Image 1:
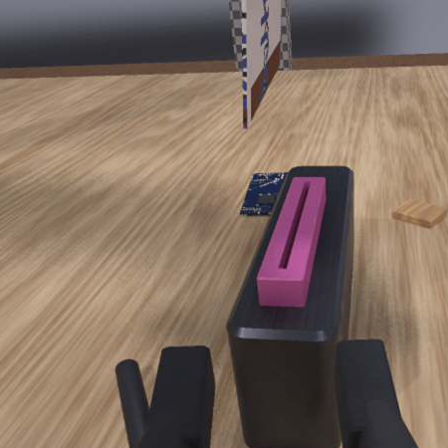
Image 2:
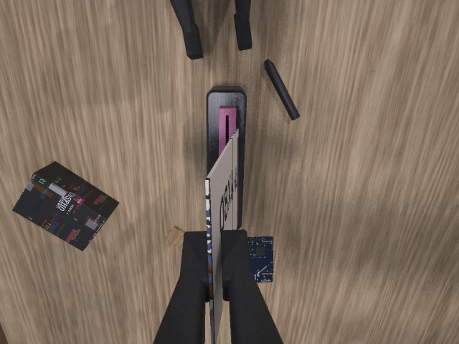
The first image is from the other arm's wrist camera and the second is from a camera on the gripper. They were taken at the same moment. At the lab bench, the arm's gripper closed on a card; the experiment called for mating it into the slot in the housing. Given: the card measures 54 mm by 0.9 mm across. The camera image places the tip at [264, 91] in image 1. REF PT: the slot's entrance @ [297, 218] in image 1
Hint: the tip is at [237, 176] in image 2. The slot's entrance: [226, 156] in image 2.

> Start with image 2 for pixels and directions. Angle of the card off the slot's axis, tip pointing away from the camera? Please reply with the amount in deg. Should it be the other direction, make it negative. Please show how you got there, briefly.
If it were straight, the card would be seen about 22° from end-on
It's seen about 19° from end-on
Its rear end leans 22 - 19 = 3° nearer to the camera, so its tip points further from the camera
=> 3

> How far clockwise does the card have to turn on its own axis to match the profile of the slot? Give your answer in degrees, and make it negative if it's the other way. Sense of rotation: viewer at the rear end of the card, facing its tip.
2

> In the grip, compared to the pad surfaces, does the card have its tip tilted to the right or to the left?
Right

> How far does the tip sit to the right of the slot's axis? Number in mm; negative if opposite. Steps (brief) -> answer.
Tip at [237, 176], slot at [226, 156]
Gap along the axis ≈ 36.7 mm
Pushed straight in, it lands at [236, 156]
Its miss has a component of 9.5 px to the right
Scale that way ≈ 1.46 px/mm
Offset = 9.5 / 1.46 = 6.5 mm
=> 6.5
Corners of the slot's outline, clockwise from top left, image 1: [304, 182], [310, 182], [286, 268], [278, 267]
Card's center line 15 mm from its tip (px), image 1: [265, 30]
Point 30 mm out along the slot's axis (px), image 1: [291, 116]
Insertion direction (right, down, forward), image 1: [0.06, 0.87, 0.48]
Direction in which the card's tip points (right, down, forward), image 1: [-0.04, 0.83, 0.55]
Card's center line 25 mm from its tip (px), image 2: [233, 192]
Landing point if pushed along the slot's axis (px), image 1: [275, 217]
